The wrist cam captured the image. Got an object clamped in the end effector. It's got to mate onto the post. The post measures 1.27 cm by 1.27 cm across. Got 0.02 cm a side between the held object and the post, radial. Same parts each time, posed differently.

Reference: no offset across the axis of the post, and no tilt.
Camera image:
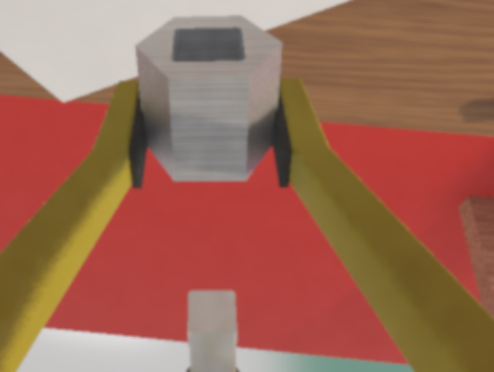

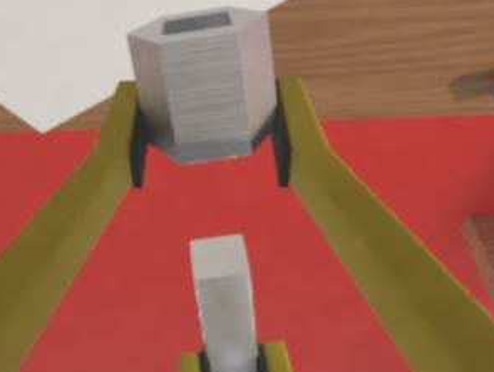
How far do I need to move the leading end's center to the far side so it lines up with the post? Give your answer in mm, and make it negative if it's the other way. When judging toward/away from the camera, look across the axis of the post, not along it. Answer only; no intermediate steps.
-0.6
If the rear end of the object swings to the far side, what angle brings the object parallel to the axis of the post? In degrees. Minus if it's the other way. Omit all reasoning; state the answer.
-8
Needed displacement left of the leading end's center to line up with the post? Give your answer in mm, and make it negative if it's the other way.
1.9

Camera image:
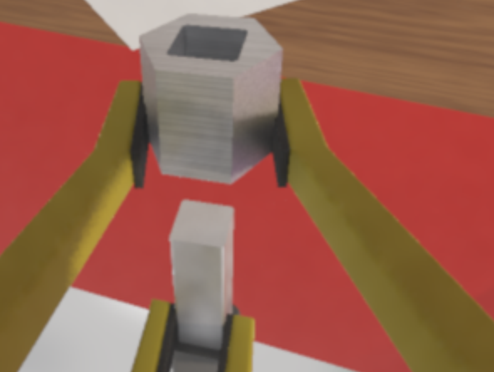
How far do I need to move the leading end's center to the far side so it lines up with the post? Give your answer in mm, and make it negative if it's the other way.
-0.3
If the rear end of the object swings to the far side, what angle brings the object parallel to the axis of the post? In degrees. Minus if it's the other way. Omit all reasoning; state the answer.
-1
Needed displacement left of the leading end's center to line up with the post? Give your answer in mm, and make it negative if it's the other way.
1.8

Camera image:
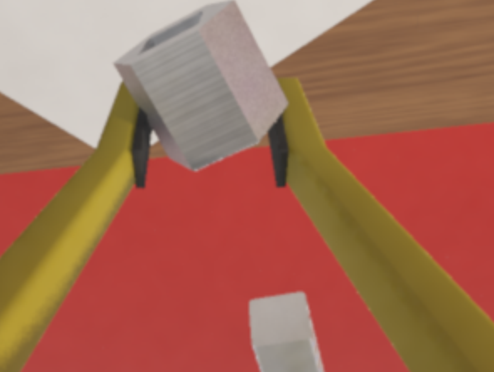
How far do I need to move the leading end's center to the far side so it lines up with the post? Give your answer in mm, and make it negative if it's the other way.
-11.8
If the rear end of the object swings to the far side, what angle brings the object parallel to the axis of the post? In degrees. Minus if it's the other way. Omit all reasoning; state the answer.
-9

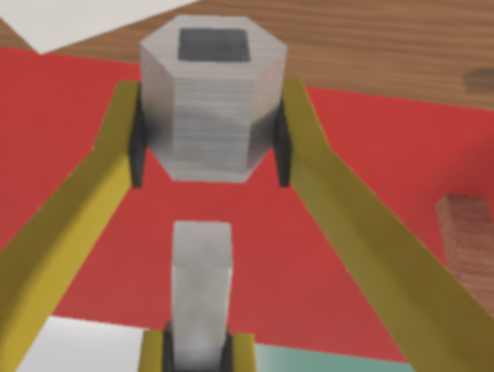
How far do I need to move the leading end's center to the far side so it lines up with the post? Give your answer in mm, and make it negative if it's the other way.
-9.2
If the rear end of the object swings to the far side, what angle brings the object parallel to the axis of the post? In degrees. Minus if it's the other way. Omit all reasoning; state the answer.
-1
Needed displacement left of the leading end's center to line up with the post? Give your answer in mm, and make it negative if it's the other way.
0.1

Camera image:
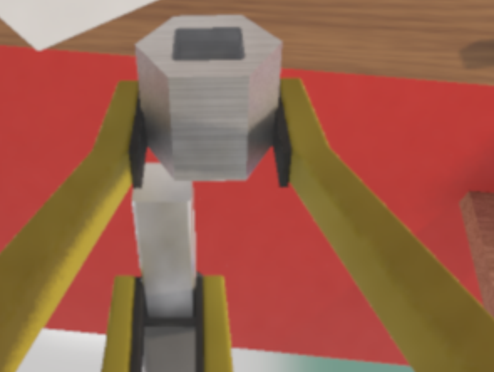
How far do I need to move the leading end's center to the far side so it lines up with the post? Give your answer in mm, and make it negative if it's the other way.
0.7
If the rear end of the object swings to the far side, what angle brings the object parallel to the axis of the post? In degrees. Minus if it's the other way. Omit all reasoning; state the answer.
0
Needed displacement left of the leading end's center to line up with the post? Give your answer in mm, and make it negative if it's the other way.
10.4
